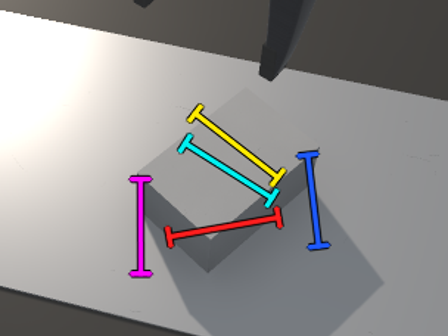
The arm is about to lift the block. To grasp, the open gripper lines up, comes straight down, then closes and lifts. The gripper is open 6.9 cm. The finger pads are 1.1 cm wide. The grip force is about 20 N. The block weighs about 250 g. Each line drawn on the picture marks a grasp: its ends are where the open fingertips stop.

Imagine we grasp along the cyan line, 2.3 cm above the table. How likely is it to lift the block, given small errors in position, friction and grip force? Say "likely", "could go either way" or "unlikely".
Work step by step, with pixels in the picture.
Open fingertips: (185, 143) and (271, 198)
Way in: a finger hits the block at (286, 174).
Answer: unlikely
